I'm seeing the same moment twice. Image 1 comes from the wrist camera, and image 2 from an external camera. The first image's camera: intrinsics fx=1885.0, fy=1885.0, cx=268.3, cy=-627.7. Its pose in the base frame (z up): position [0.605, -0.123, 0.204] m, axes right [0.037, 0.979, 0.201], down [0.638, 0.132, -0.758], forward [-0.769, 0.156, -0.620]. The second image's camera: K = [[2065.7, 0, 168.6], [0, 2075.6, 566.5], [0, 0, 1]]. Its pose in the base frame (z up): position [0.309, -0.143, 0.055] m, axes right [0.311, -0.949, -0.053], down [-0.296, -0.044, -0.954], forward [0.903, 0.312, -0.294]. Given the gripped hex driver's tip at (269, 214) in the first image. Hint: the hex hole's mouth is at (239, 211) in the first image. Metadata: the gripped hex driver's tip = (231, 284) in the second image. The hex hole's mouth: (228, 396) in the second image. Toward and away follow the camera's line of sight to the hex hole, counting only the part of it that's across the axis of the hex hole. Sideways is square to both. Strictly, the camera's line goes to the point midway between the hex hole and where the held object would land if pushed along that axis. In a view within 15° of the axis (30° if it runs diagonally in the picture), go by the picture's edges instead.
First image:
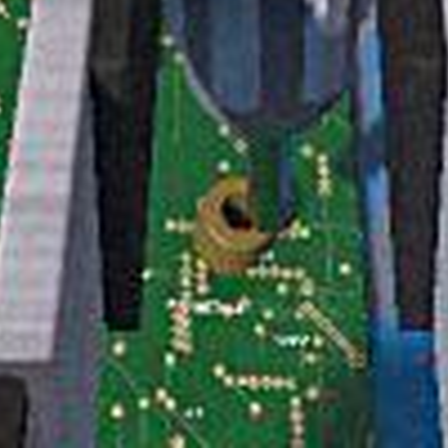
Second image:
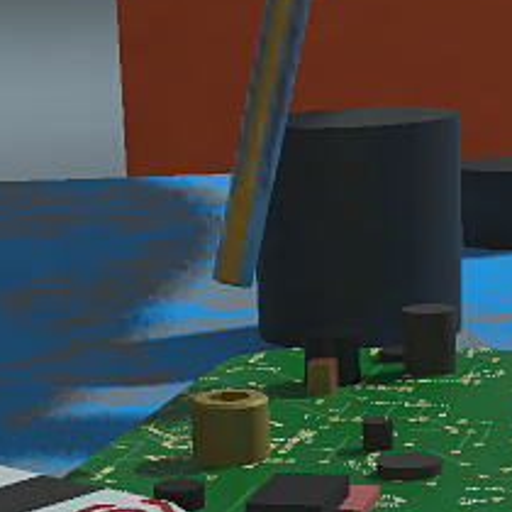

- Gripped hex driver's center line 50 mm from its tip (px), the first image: (269, 17)
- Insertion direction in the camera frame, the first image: [-0.20, 0.76, 0.62]
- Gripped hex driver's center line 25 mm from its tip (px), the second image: (280, 37)
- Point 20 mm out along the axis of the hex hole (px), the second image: (220, 198)
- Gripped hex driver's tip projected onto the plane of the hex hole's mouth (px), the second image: (236, 384)
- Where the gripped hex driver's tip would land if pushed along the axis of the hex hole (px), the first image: (249, 262)

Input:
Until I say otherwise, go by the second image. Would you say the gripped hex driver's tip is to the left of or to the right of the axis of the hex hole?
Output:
Right

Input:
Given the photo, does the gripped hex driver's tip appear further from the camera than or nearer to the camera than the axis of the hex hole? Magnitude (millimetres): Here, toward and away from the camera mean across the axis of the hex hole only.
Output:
Further, 5.4 mm

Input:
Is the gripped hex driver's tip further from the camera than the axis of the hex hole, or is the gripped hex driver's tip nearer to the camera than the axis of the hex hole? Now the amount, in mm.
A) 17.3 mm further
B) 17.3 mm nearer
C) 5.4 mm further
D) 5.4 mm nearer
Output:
C

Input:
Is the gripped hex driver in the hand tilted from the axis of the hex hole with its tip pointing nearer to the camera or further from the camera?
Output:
Nearer

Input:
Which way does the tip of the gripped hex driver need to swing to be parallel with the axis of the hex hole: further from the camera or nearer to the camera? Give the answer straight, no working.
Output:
Further

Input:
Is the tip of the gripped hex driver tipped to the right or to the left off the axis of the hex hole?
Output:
Left

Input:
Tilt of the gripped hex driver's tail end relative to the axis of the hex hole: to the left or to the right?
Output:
Right

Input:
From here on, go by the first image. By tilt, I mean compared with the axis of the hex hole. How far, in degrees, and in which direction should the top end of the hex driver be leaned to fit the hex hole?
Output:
7° to the right

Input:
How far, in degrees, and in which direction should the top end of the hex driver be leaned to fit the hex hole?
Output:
7° to the right

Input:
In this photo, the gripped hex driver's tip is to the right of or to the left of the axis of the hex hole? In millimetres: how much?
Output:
Right, 2.9 mm

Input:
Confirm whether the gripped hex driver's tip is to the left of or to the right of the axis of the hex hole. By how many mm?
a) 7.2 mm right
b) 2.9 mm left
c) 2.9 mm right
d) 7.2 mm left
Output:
c

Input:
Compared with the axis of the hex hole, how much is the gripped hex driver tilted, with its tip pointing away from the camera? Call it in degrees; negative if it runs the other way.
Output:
13

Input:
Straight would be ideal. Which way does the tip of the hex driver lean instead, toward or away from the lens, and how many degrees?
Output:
Away from the lens, 13°
